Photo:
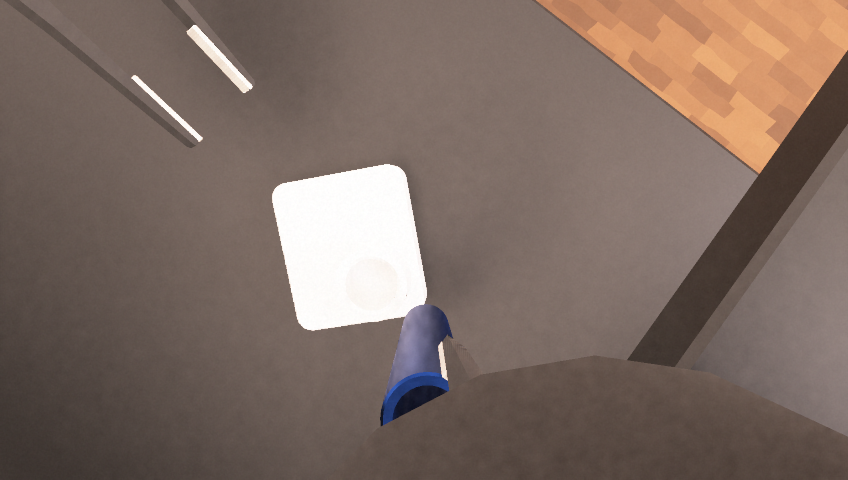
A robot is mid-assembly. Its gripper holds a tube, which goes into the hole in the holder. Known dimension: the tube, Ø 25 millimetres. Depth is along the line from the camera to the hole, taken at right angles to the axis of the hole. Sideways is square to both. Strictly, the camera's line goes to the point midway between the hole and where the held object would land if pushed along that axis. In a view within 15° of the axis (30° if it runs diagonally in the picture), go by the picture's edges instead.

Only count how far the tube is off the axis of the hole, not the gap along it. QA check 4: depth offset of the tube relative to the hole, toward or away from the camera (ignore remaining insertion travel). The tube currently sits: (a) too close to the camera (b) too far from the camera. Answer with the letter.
b

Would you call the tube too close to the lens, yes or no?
No

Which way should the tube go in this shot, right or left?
It should go left.

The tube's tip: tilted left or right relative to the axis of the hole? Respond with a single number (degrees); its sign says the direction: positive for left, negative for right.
1.0

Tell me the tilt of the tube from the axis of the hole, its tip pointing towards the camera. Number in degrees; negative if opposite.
-8.6

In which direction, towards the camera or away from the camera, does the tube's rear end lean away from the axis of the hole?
Towards
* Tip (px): [425, 327]
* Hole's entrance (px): [370, 285]
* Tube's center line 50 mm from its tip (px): [426, 348]
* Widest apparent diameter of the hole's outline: 53 px
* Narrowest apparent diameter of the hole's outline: 51 px
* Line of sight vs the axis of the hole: 16.9 degrees
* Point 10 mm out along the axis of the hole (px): [366, 289]
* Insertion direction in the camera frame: [0.09, -0.12, 0.99]
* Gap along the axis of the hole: 8.9 mm
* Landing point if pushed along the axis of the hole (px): [427, 322]
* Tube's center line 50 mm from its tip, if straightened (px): [416, 361]
